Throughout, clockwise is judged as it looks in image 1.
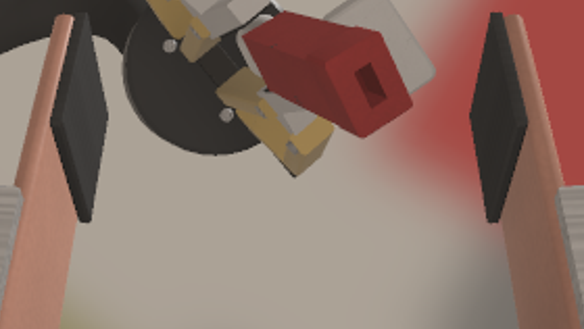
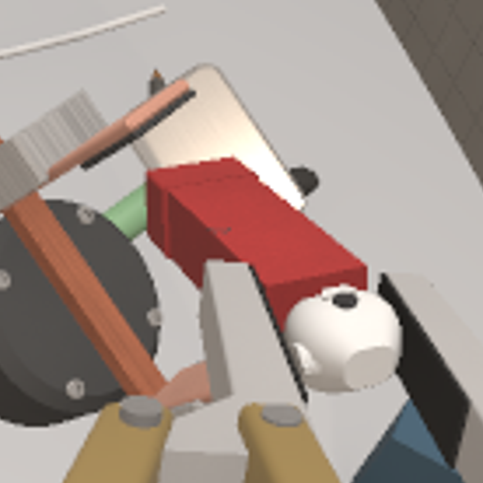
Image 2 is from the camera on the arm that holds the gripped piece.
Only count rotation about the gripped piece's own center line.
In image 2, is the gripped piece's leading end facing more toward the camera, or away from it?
away
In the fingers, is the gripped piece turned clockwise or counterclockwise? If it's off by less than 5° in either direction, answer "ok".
clockwise
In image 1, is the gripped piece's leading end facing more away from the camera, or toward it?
toward
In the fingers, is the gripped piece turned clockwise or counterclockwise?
clockwise
